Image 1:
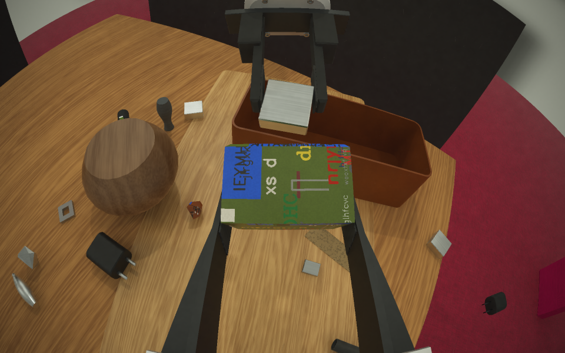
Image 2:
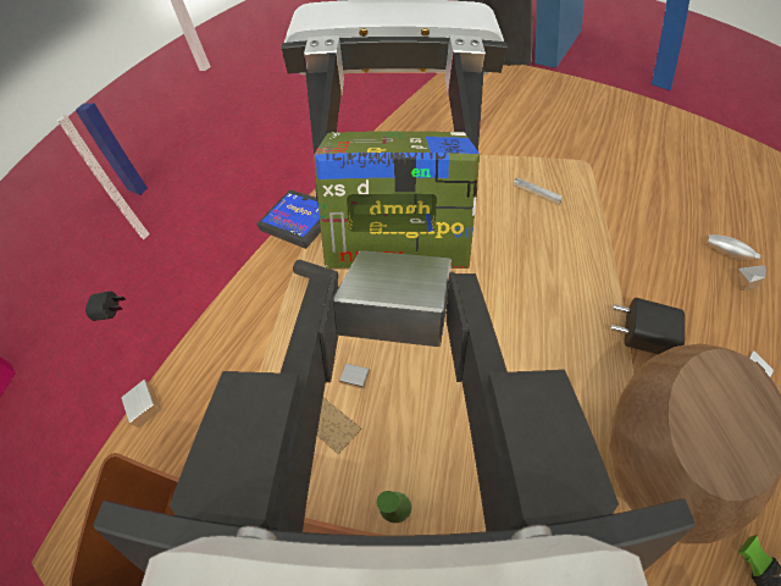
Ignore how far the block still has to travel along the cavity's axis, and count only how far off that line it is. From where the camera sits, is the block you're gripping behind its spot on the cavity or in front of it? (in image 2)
Behind
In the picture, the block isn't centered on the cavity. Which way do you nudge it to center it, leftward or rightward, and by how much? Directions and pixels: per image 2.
Leftward, 4 mm
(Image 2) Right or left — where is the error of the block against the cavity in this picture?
Right
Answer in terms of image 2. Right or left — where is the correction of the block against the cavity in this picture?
Left
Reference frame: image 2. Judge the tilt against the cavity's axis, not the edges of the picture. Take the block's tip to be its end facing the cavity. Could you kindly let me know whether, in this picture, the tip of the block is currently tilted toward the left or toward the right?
The tip is tilted toward the right.
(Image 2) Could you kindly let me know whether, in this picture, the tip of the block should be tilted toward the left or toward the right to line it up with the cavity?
The tip should be tilted toward the left.
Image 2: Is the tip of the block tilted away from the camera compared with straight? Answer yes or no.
yes
